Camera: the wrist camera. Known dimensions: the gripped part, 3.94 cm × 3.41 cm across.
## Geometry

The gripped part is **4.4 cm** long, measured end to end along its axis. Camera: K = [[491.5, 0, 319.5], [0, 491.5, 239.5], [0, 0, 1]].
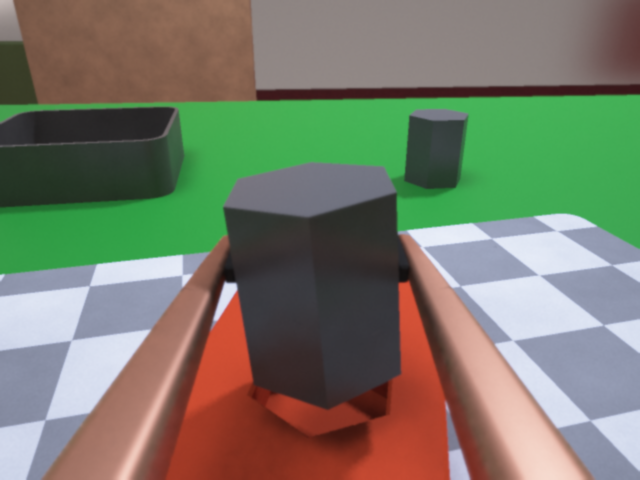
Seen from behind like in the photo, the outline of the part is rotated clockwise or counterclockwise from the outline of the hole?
counterclockwise
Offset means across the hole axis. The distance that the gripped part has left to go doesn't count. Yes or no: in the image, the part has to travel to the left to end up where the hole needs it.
Yes
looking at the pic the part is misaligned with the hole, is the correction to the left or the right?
to the left
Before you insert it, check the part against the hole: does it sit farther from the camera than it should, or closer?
Closer
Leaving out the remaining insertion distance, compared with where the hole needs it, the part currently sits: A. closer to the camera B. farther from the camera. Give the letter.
A
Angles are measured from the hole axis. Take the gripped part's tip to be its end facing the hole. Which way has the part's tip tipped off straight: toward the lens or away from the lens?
Toward the lens, by 3°.
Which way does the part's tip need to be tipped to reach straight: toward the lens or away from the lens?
Away from the lens, by 3°.
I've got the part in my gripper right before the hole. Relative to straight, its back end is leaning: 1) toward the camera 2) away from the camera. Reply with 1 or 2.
2
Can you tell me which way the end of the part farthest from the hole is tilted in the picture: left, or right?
Left
